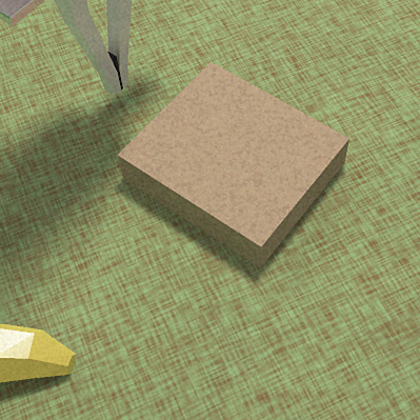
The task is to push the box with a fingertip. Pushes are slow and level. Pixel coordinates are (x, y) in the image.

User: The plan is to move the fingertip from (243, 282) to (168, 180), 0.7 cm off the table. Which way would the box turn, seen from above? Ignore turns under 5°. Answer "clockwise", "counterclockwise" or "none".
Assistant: clockwise

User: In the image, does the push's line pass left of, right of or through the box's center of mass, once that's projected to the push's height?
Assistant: Left of it

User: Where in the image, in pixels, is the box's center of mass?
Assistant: (234, 158)
